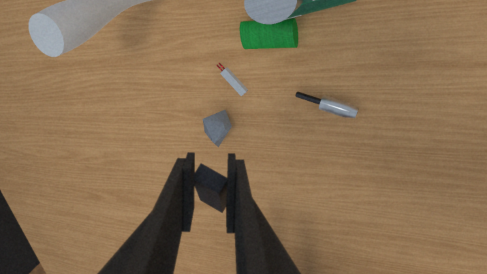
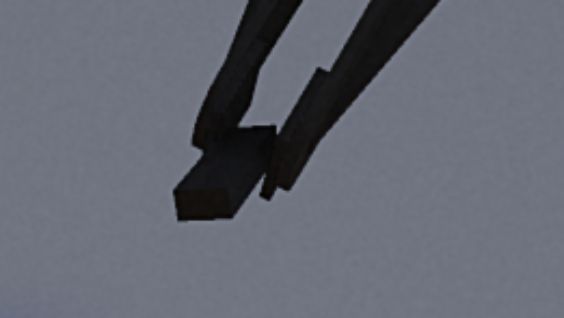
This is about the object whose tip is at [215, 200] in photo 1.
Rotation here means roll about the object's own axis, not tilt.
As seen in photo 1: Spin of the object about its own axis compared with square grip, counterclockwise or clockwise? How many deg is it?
clockwise, 29°
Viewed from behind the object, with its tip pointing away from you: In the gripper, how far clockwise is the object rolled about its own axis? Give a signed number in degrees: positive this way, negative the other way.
+29
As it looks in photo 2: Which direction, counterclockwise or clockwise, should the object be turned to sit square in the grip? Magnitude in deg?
clockwise, 29°
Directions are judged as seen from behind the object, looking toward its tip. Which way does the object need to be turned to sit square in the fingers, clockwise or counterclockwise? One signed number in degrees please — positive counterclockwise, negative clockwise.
+29
